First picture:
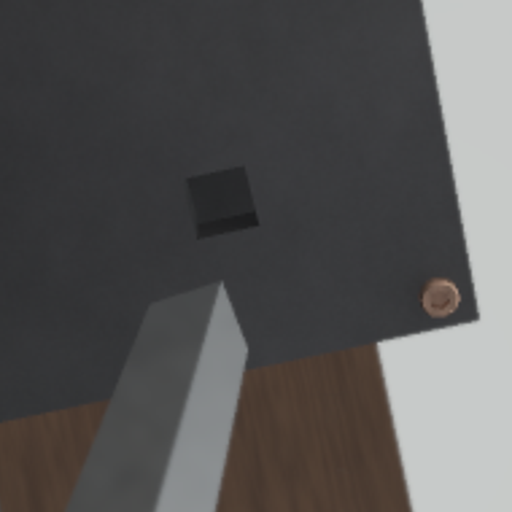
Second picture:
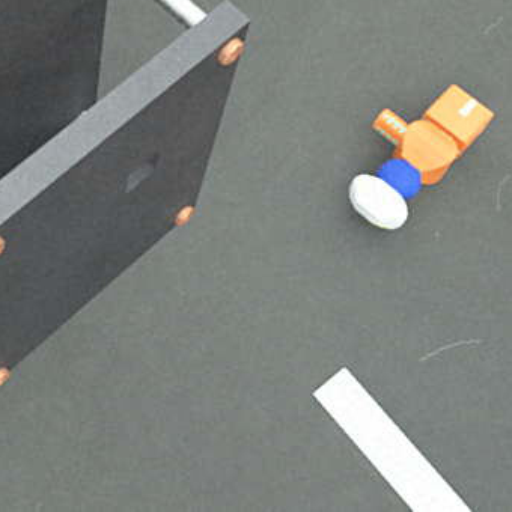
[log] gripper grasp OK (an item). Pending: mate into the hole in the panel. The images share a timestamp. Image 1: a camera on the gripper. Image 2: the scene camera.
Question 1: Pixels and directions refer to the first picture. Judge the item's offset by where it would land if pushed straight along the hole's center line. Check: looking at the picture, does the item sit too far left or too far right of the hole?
Too far left
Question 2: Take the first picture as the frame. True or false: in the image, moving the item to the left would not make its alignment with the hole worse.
False
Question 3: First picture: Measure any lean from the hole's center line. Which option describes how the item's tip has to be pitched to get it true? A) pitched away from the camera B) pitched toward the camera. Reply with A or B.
B
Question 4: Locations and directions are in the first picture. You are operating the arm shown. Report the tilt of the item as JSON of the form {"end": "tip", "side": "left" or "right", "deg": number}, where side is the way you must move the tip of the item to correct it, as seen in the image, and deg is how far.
{"end": "tip", "side": "left", "deg": 4.2}
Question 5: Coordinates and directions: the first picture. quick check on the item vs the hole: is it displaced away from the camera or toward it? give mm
toward the camera, 5.8 mm
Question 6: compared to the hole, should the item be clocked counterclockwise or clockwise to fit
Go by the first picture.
clockwise
